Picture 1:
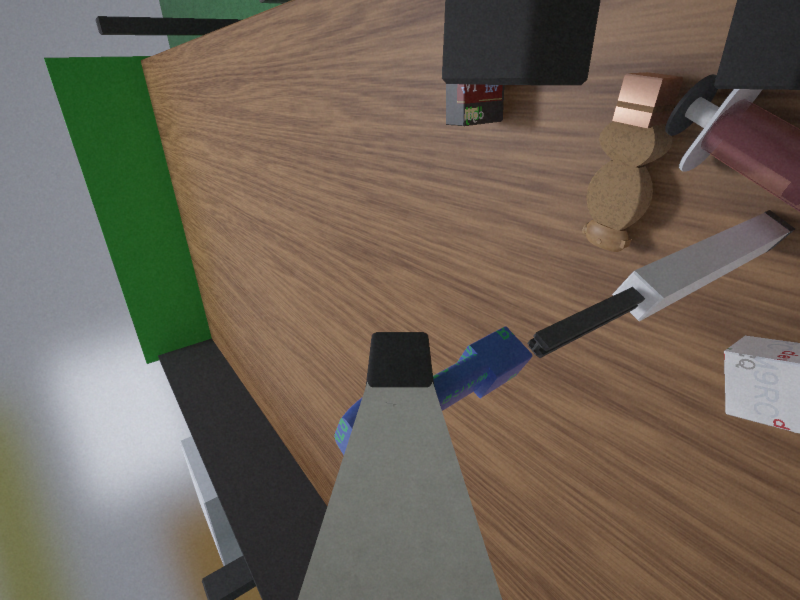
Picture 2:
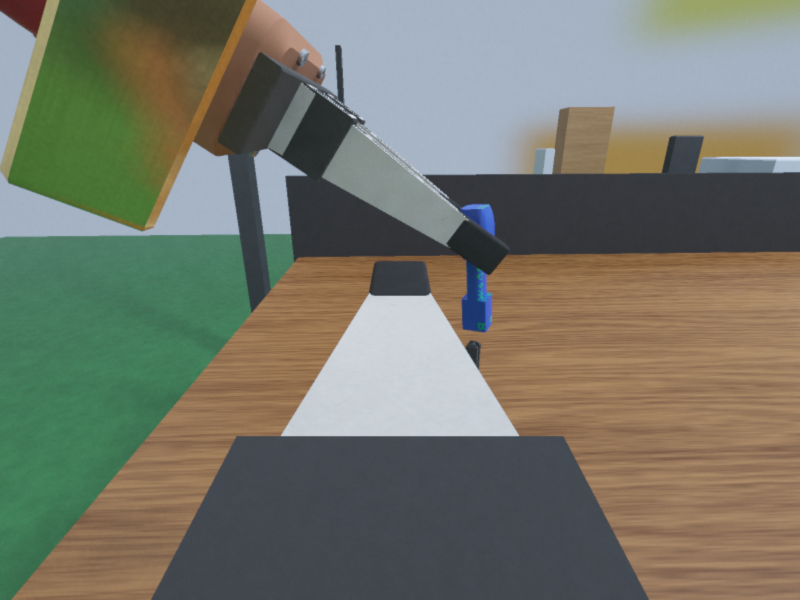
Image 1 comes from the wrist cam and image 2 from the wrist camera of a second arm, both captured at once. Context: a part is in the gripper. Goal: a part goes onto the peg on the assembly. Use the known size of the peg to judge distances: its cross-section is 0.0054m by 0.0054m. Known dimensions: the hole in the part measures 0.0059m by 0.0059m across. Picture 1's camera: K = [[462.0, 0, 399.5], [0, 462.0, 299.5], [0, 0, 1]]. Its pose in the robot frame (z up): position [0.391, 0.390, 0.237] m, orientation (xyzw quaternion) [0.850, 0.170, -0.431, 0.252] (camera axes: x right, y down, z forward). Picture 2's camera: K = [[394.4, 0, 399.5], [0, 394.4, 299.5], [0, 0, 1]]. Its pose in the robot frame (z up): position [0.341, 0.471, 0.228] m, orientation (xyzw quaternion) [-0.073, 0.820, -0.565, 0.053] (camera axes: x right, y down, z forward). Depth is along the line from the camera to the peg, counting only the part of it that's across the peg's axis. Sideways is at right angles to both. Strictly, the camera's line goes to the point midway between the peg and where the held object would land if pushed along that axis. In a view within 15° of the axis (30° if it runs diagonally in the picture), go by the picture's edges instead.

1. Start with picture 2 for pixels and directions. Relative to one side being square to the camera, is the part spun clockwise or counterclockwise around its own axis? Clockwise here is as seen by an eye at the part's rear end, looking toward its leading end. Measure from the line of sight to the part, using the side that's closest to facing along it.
Clockwise
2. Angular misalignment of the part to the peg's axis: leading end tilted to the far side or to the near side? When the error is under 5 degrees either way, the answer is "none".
none
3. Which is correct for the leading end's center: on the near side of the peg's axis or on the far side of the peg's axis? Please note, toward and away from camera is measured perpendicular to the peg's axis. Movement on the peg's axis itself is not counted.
Near side
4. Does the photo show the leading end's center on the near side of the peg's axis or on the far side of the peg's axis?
Near side
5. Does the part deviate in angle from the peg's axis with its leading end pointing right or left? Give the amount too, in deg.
Right, 4 degrees
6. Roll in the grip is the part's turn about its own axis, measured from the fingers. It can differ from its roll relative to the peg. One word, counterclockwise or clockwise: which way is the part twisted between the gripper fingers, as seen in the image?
clockwise
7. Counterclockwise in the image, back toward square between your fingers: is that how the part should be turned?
Yes
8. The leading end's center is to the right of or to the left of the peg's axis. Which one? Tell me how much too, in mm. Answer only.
Right, 1.2 mm
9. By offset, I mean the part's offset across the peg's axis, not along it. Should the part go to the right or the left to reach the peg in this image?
The left
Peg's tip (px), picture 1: [535, 346]
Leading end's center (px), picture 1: [510, 351]
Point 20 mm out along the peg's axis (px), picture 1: [481, 373]
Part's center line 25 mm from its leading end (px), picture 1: [442, 390]
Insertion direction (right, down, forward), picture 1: [0.82, -0.28, 0.50]
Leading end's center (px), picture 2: [477, 326]
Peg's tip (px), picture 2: [473, 342]
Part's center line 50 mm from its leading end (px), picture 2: [475, 209]
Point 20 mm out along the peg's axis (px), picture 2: [476, 300]
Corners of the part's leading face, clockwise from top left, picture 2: [469, 320], [492, 322], [485, 333], [461, 329]
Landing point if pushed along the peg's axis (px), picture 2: [476, 344]
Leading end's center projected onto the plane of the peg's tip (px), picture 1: [533, 340]
